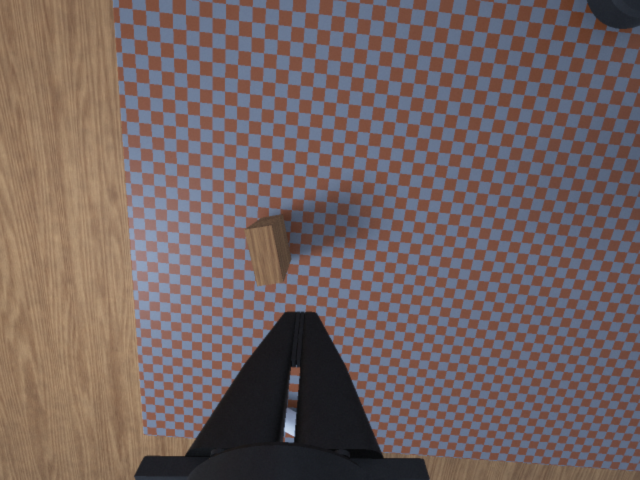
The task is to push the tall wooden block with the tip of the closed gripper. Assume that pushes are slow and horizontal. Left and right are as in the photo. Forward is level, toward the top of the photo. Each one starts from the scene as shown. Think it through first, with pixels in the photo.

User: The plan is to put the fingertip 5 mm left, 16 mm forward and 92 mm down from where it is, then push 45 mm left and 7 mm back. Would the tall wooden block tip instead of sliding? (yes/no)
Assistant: Center of mass: (271, 246)
Path: (302, 247) to (252, 254)
The push is 55 mm up, and the edge of the base is 12 mm past the center of mass.
Tipping takes table friction over about 0.2, and most tables have more.
Answer: yes

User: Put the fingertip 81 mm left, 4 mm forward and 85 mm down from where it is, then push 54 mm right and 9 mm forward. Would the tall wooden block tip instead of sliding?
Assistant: Center of mass: (271, 246)
Path: (215, 262) to (276, 252)
The push is 62 mm up, and the edge of the base is 12 mm past the center of mass.
Tipping takes table friction over about 0.2, and most tables have more.
Answer: Yes.

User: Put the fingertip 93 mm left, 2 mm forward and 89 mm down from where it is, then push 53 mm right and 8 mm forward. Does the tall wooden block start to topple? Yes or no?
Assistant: Center of mass: (271, 246)
Path: (204, 262) to (262, 253)
The push is 58 mm up, and the edge of the base is 12 mm past the center of mass.
Tipping takes table friction over about 0.2, and most tables have more.
Answer: Yes

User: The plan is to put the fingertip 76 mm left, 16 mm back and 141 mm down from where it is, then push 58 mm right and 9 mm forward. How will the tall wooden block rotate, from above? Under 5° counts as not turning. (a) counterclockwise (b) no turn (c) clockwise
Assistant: Center of mass: (271, 246)
Path: (241, 263) to (293, 255)
Looking along the push, its line passes 20 mm right of the center of mass.
Pushing on the right turns it counterclockwise.
Answer: a
